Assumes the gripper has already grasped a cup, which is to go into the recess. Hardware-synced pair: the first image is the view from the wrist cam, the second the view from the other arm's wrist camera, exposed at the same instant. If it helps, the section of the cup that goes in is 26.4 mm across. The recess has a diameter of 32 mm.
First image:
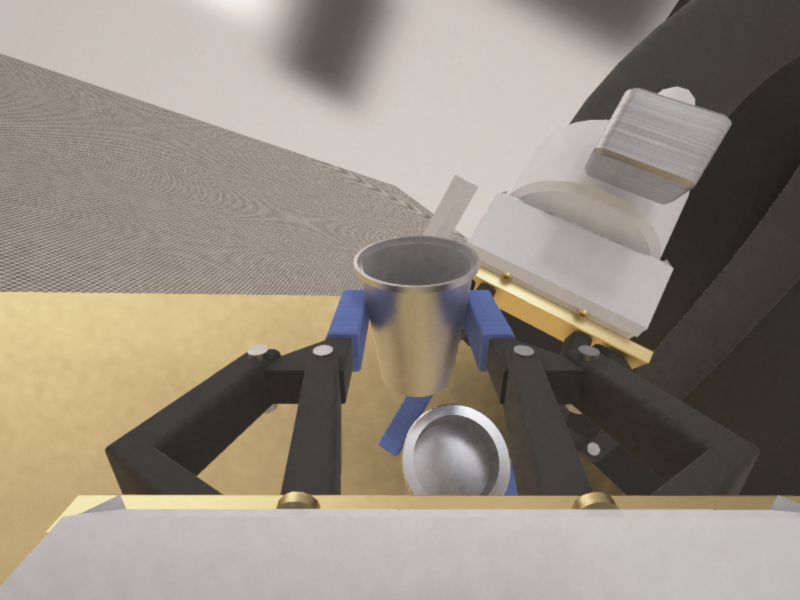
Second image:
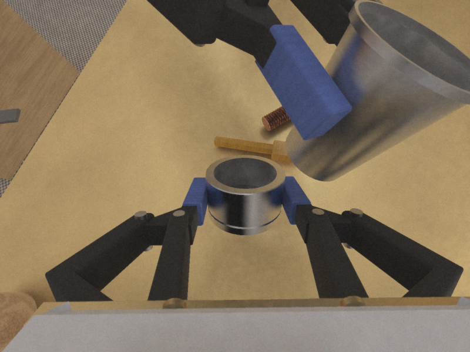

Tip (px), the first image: (417, 371)
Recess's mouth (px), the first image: (456, 458)
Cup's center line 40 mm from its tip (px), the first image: (416, 273)
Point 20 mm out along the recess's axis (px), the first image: (463, 452)
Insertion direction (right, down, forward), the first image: [0.01, 0.47, 0.88]
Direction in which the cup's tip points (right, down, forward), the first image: [0.03, 0.86, 0.50]
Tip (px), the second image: (314, 153)
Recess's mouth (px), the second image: (245, 171)
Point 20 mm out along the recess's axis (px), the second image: (245, 133)
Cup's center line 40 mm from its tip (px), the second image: (403, 62)
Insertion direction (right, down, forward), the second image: [0.01, 0.86, 0.50]
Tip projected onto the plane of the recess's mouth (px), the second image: (308, 188)
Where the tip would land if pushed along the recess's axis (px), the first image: (415, 383)

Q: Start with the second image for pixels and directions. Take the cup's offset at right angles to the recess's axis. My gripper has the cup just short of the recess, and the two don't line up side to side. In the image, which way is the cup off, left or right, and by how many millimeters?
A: Right, 30.1 mm

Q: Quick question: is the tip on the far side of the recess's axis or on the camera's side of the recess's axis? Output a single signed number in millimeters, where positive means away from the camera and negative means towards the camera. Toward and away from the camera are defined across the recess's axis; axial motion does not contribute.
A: -10.2

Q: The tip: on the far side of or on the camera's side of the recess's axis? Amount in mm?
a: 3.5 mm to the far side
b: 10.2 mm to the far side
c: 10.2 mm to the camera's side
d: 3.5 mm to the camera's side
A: c

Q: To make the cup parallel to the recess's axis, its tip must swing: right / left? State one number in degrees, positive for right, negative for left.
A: 22

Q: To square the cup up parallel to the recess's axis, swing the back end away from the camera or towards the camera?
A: Away
